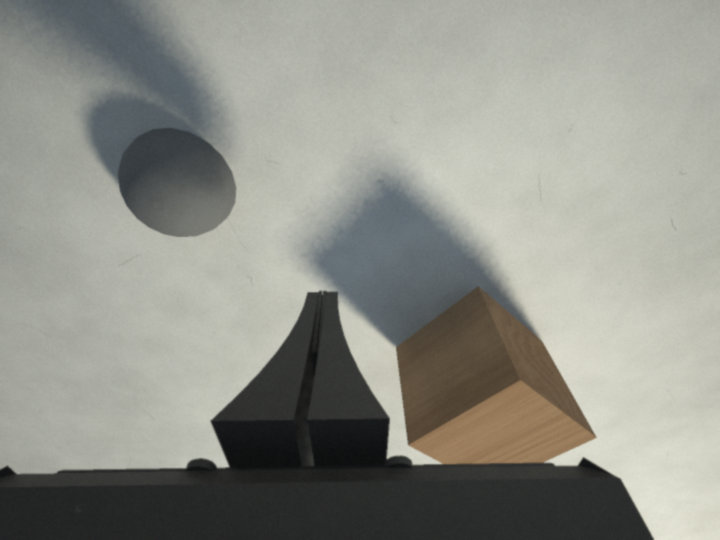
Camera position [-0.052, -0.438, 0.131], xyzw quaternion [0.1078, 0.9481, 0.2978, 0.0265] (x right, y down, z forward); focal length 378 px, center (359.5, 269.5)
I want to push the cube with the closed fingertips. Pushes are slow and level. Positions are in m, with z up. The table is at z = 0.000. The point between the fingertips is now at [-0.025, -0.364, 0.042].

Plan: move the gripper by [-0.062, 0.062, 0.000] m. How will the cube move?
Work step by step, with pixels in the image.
The push goes from [324, 312] to [522, 403].
In the image, it goes mostly right.
The center of mass is at [483, 386]. Projected to the push's height, it's at [494, 420].
The push's line passes above the center of mass.
Pushing right, above the center of mass, turns it clockwise.
Answer: It slides, and turns clockwise by about 30° (seen from above).

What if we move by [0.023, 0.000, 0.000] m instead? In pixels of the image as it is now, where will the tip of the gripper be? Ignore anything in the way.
[255, 324]

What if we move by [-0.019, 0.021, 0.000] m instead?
[395, 347]

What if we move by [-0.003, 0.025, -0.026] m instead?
[351, 313]

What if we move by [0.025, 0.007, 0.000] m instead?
[257, 340]

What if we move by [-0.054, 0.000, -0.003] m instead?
[496, 273]

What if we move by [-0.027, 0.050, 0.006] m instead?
[432, 411]
